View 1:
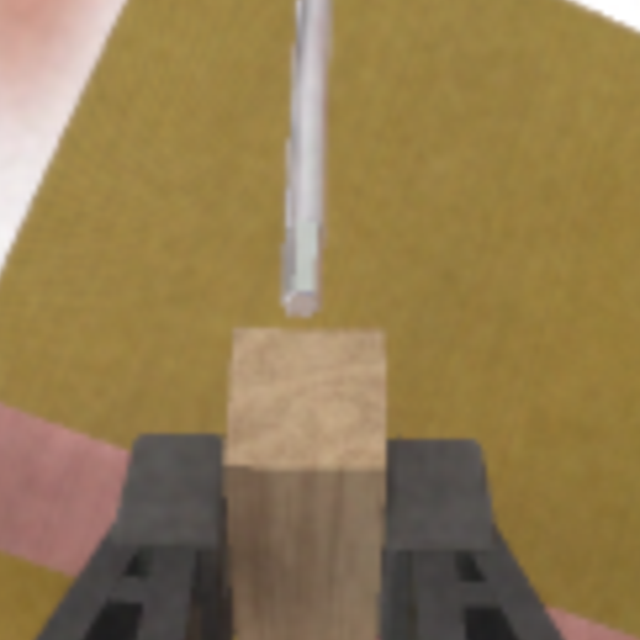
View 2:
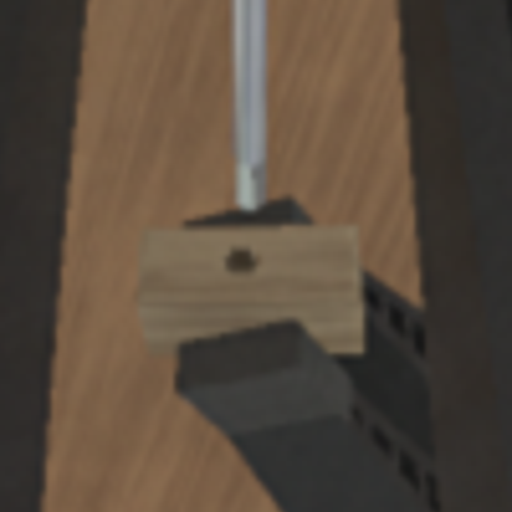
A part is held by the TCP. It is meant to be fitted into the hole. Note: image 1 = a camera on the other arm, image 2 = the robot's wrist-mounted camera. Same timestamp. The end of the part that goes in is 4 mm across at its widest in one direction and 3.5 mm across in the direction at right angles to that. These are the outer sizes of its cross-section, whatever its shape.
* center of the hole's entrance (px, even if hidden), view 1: [308, 447]
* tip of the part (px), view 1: [301, 305]
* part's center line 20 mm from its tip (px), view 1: [307, 166]
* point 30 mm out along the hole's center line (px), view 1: [314, 229]
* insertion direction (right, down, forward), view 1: [0.04, 0.75, -0.66]
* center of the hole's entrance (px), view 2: [241, 260]
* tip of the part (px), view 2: [250, 198]
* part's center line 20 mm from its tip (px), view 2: [249, 103]
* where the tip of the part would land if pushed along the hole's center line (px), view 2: [258, 265]
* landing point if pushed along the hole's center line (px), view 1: [298, 430]
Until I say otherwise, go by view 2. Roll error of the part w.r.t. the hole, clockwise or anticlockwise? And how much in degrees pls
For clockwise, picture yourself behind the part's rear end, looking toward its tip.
Unclear from this view: probably between 42° clockwise and 2° clockwise. I'd look again from closer, or from another side.
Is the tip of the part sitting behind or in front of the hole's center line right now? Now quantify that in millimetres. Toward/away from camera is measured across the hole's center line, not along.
1.2 mm in front
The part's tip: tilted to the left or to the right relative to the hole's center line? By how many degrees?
3° left
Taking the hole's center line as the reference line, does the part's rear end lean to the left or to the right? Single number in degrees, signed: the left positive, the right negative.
-3
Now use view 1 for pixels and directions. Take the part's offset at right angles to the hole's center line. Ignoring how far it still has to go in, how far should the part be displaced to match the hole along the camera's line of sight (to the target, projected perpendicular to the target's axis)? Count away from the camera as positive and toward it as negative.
+2.3 mm
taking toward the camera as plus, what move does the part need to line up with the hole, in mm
-2.3 mm
